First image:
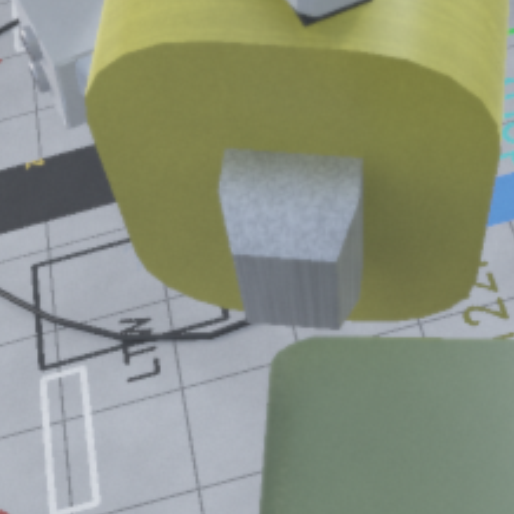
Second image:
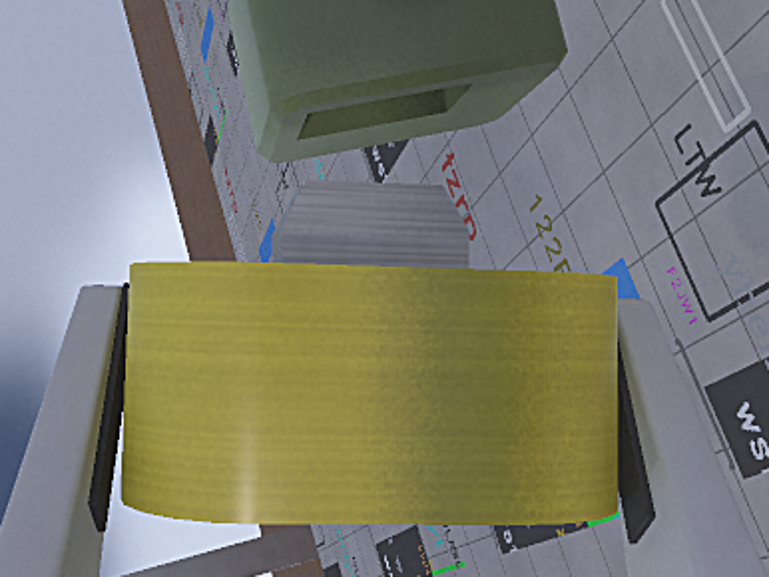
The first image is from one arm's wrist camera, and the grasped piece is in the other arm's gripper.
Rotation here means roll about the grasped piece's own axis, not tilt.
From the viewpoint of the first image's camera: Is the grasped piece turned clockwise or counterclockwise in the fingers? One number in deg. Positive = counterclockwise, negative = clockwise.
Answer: 6

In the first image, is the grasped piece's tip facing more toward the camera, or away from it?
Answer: Toward

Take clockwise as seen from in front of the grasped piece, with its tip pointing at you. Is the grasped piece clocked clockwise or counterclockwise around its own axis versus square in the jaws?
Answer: Counterclockwise
